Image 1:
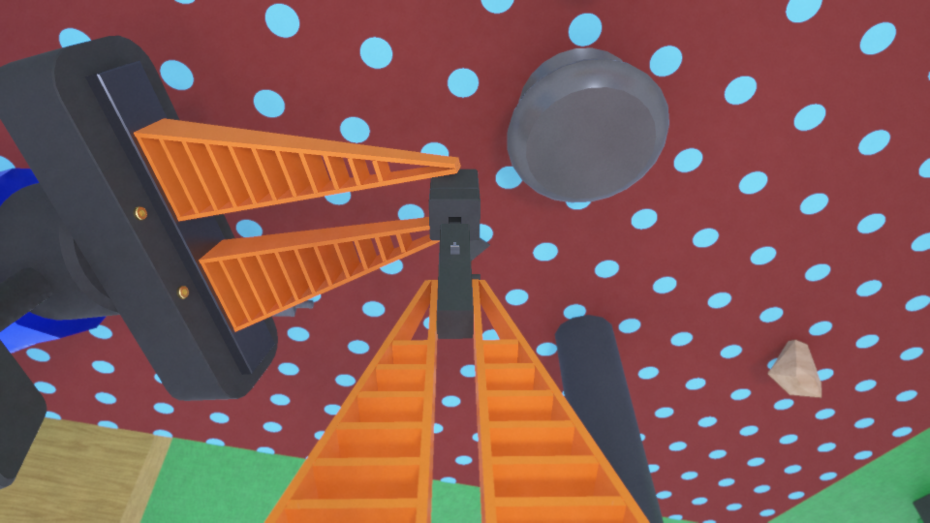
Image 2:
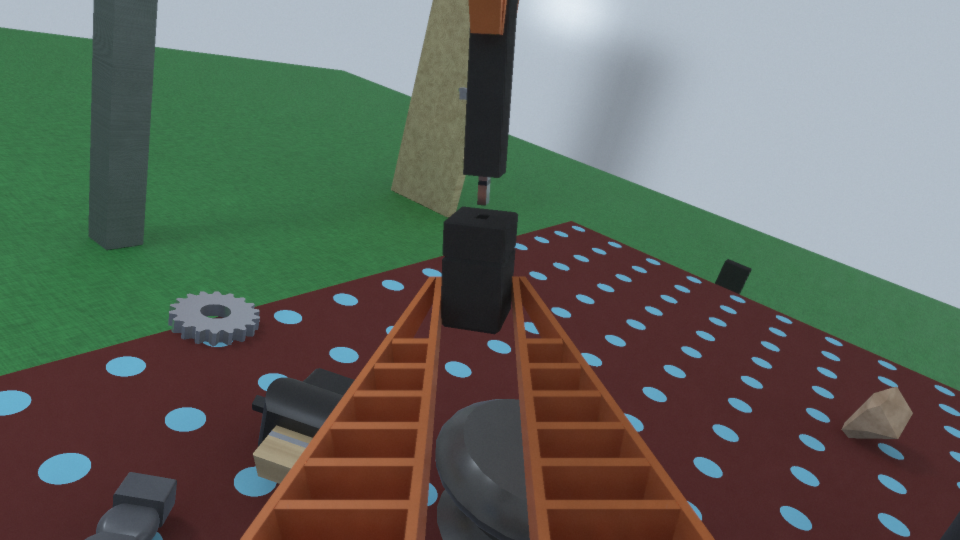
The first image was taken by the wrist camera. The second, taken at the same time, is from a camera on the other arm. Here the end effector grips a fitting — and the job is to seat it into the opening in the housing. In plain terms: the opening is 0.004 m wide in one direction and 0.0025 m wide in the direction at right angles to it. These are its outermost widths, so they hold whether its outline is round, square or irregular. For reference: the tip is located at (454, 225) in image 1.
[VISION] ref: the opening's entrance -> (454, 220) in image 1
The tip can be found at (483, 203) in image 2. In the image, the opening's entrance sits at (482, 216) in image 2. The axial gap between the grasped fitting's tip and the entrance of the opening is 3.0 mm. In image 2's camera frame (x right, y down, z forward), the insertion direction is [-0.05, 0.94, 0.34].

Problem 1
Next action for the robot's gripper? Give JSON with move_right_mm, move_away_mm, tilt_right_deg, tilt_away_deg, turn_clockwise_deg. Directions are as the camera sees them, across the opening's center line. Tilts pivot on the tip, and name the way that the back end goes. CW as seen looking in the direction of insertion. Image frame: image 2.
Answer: {"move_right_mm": 0.0, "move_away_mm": 0.0, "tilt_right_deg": 0, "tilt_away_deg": 0, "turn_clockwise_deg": 0}
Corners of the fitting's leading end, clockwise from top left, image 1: (449, 222), (460, 222), (460, 228), (449, 228)
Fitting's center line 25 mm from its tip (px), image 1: (454, 267)
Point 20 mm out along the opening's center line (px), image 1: (454, 252)
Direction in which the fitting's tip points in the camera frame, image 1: [-0.01, -0.52, 0.86]
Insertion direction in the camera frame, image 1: [-0.01, -0.52, 0.86]
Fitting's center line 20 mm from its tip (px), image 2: (488, 114)
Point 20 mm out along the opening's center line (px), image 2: (487, 128)
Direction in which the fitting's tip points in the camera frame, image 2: [-0.05, 0.94, 0.34]
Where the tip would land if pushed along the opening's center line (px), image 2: (482, 216)
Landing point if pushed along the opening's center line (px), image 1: (454, 220)
